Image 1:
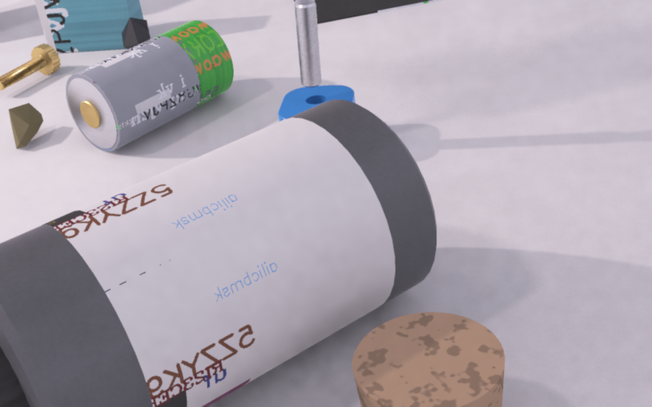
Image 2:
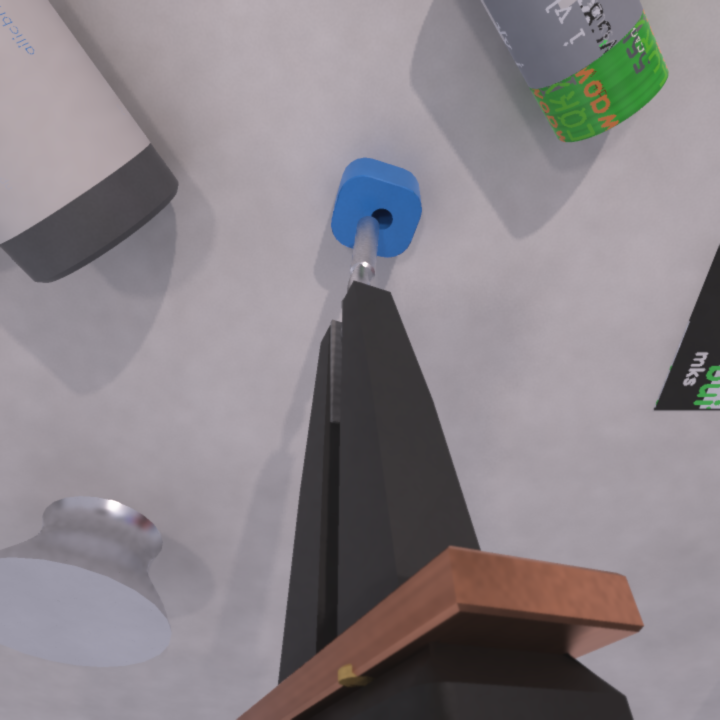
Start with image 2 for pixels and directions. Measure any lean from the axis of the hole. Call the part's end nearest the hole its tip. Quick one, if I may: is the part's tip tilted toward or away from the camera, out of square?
Toward

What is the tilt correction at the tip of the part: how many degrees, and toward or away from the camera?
3.0° away from the camera

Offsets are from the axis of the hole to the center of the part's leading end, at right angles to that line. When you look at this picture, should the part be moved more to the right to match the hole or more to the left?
right

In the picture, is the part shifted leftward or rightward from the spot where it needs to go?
It's shifted leftward.

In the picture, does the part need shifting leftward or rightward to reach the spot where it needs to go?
It needs shifting rightward.

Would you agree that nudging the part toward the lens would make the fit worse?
Yes

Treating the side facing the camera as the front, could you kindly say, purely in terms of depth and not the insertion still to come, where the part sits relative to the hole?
In front of it

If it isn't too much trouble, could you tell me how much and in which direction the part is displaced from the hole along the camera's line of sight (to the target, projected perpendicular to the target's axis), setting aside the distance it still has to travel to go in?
1 mm toward the camera
